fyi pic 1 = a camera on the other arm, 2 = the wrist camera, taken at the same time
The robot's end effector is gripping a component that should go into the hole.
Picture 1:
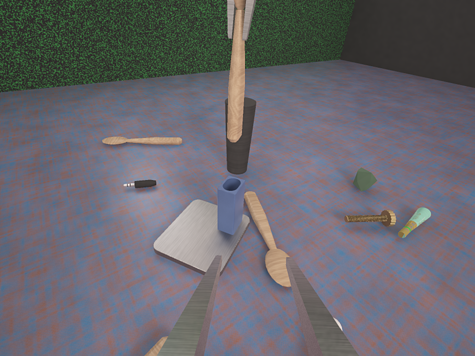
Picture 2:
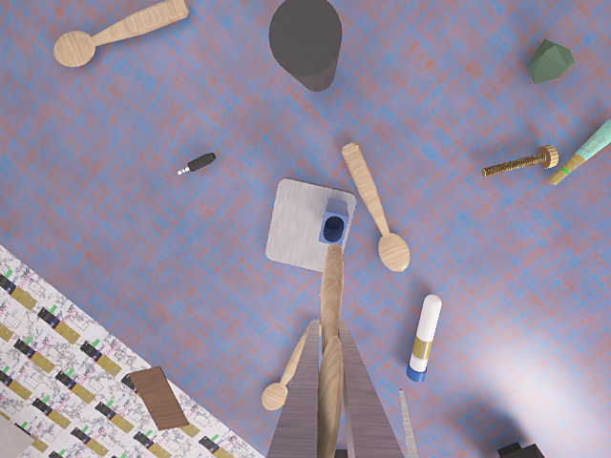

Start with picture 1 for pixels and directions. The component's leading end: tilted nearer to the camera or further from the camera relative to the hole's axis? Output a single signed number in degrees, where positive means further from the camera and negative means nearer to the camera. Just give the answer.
0
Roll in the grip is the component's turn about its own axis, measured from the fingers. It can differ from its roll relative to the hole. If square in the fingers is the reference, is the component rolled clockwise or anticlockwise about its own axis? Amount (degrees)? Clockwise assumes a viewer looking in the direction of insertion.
Clockwise, 12°
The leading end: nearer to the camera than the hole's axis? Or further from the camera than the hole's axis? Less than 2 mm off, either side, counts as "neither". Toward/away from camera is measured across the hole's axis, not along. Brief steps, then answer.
Picture 1: leading end at [234, 140], hole at [231, 184]
Picture 2: leading end at [333, 253], hole at [333, 229]
Let g be the gap along the axis, d the offset away from picture 1's camera, and s the offset to the right in picture 1
s ≈ 0.4 mm
In picture 1 it looks 37.9 mm out along the axis: 0.8 g + 0.6 d = 37.9
In picture 2 it looks 15.1 mm out along the axis: 0.29 g - 0.93 d - 0.21 s = 15.1
Solving: g = 48.3 mm, d = -1.3 mm
=> neither
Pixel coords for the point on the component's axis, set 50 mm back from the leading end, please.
[237, 78]
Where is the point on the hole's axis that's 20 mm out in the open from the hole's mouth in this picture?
[232, 166]
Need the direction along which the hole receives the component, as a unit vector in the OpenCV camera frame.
[-0.05, 0.82, 0.57]
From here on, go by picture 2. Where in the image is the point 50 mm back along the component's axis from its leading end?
[331, 291]
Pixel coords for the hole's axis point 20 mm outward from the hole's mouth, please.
[333, 237]
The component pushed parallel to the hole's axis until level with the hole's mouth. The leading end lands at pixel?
[334, 231]
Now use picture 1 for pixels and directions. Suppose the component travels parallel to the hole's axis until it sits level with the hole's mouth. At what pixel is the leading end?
[232, 185]
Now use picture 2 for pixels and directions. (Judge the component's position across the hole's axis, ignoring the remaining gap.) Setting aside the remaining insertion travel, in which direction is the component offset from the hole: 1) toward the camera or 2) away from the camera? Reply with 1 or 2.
2
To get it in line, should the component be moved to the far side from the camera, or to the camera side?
To the camera side, 1.4 mm.
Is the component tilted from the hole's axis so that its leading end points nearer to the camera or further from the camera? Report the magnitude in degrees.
0°
